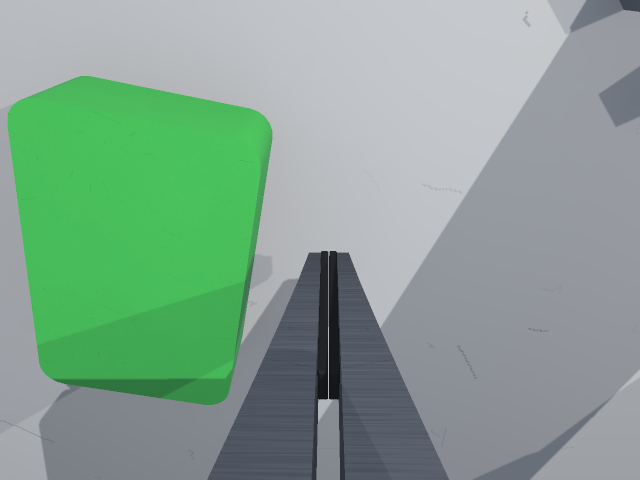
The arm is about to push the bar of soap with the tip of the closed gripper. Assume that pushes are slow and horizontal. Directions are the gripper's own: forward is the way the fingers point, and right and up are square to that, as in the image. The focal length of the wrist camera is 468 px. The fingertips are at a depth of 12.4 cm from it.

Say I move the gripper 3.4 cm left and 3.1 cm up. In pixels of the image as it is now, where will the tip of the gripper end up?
(184, 150)

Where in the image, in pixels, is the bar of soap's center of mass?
(152, 254)

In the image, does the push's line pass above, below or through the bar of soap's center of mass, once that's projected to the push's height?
Above it

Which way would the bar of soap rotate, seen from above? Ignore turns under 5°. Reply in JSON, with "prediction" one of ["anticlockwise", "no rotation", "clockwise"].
{"prediction": "anticlockwise"}

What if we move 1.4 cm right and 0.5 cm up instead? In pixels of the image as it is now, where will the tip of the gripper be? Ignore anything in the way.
(382, 247)

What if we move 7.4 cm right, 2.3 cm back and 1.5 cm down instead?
(639, 370)

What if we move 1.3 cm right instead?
(379, 262)
